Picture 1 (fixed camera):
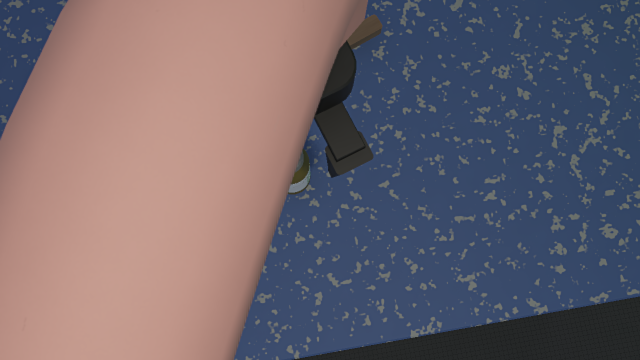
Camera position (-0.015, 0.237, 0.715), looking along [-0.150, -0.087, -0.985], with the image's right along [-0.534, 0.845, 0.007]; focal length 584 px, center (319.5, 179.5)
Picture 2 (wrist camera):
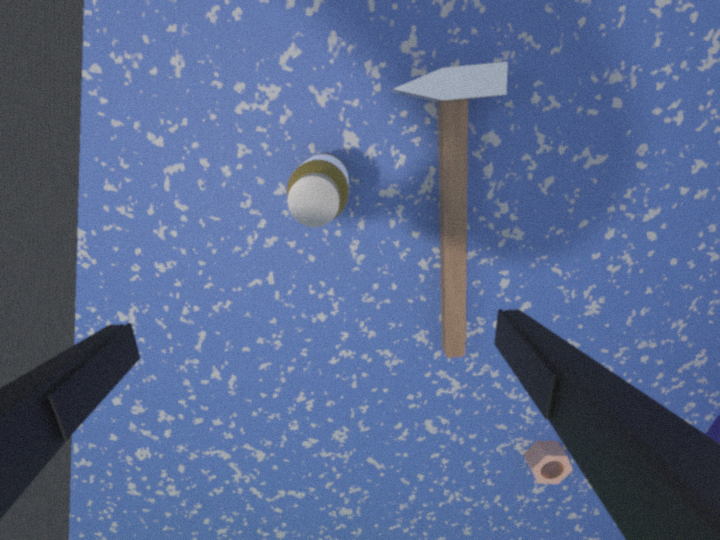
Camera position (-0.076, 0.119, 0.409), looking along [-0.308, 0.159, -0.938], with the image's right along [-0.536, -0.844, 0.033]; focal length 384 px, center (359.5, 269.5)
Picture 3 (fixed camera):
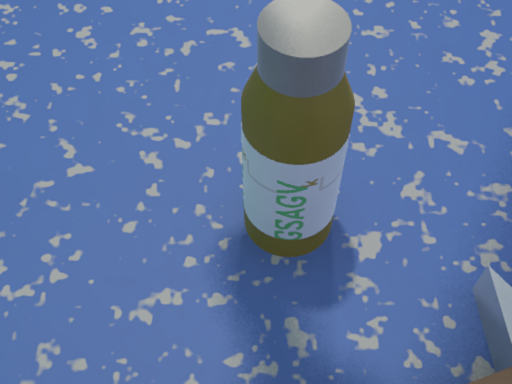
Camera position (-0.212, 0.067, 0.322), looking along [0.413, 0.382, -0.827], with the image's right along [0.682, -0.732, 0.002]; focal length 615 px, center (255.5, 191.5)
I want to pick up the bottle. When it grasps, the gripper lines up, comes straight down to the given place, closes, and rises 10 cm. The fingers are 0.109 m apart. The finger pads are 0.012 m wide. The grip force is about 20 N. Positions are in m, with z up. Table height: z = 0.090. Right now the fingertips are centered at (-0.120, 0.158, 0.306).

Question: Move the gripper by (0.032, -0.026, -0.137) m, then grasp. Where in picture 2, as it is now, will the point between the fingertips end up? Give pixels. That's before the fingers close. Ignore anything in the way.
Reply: (340, 160)

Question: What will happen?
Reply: A finger catches its edge, and pushes it aside.
